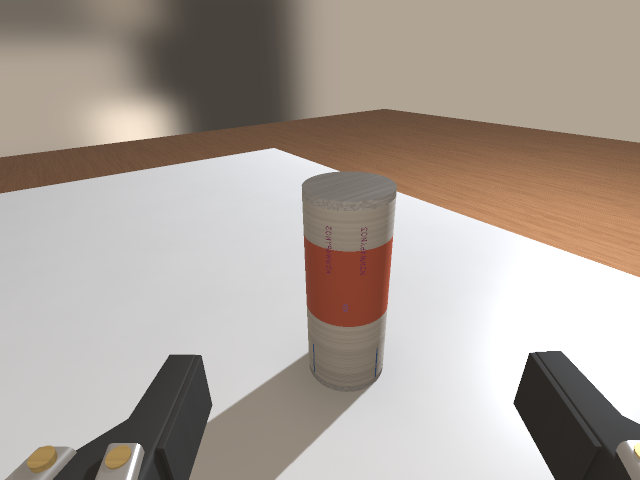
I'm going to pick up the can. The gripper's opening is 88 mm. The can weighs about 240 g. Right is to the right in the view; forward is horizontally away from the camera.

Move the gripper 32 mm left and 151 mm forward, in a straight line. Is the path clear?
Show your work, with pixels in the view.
Path of the gripper's tip: [362, 379] to [288, 196]
Height above the table: 117 mm to 117 mm
After 106 mm, a finger hits the can at [383, 241].
Answer: No
